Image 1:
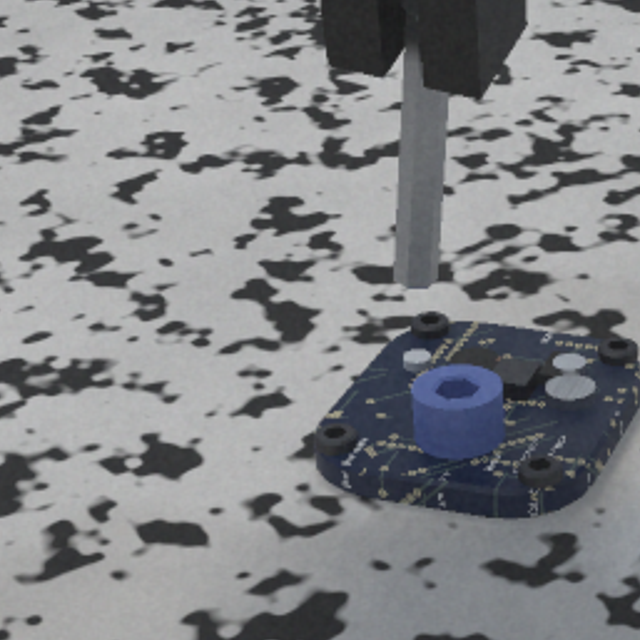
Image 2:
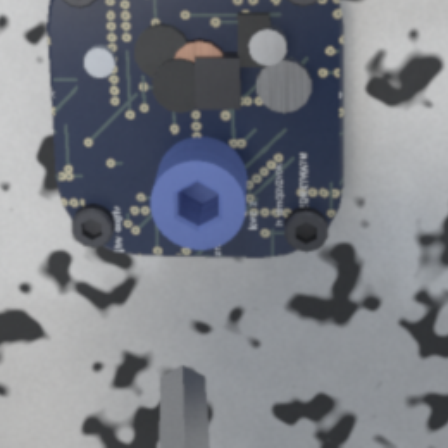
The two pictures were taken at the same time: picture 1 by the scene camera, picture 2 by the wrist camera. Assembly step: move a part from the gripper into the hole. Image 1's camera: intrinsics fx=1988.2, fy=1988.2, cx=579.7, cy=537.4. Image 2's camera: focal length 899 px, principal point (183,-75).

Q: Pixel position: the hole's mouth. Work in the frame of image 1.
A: (456,386)
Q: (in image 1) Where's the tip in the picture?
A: (415,281)
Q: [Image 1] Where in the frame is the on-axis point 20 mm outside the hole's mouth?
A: (448,257)
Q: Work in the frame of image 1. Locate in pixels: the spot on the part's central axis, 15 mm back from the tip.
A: (421,175)
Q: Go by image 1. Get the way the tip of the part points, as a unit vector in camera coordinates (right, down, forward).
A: [-0.10, 0.82, 0.56]
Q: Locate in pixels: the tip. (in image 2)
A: (183,386)
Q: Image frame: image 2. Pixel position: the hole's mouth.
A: (197,205)
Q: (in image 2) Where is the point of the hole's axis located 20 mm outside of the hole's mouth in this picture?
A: (183,290)
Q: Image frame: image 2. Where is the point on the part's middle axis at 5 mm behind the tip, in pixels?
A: (183,416)
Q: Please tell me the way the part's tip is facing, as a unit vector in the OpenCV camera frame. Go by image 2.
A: [-0.02, -0.15, 0.99]
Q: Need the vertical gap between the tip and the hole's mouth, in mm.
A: 21.6
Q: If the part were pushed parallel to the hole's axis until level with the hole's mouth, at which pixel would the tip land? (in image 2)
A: (198,279)
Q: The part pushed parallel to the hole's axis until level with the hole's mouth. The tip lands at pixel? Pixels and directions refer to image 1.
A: (426,424)
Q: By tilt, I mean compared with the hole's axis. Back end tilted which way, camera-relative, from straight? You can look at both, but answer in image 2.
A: Toward the camera.
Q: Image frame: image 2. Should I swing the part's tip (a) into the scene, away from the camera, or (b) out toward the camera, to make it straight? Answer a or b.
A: b
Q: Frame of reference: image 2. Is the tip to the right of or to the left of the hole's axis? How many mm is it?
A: 1.6 mm right
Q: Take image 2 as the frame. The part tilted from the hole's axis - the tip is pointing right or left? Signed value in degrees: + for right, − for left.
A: -6
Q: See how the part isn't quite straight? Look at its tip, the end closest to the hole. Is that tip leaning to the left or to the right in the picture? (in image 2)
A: Left
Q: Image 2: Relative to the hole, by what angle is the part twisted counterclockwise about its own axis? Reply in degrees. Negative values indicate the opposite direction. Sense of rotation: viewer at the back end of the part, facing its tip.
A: -1
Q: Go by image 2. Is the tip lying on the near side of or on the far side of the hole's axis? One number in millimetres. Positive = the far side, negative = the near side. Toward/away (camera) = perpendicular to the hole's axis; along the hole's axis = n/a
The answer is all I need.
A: 10.8
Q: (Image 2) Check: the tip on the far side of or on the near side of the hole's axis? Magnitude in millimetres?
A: 10.8 mm to the far side
